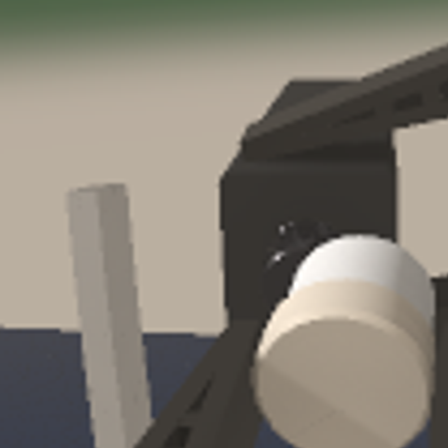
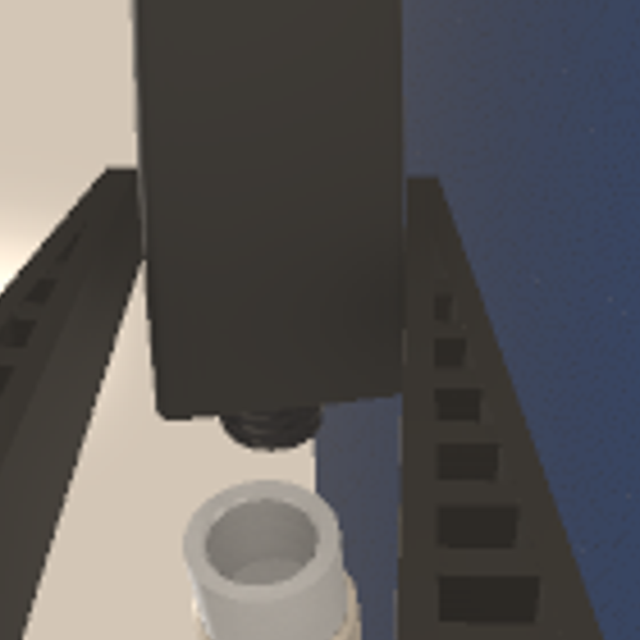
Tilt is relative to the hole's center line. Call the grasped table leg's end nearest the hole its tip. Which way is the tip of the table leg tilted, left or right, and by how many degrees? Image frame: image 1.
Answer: Right, 3 degrees
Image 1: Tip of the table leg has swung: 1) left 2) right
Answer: 2
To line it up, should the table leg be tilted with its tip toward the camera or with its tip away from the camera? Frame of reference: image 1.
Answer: Tilt it 6° with its tip away from the camera.
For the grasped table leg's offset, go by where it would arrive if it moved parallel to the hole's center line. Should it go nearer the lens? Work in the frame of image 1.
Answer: Yes
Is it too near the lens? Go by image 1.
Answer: No
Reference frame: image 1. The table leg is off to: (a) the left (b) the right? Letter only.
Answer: a
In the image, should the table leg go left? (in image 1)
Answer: No
